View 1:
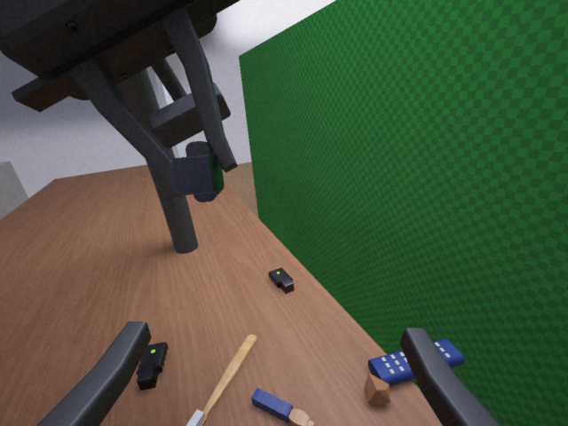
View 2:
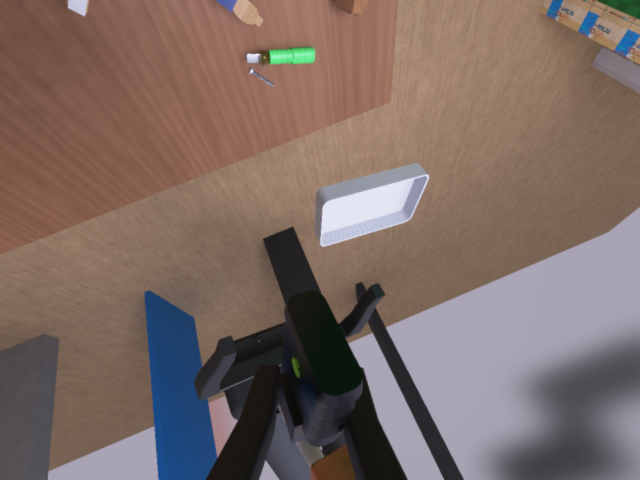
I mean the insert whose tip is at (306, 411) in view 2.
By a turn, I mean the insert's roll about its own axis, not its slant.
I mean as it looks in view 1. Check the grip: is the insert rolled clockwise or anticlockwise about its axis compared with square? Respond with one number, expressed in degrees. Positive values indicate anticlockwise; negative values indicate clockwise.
-23
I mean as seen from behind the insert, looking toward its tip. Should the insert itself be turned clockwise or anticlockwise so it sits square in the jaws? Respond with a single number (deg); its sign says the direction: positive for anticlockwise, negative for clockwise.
-23
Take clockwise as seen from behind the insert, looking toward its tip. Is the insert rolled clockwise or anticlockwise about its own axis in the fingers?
anticlockwise
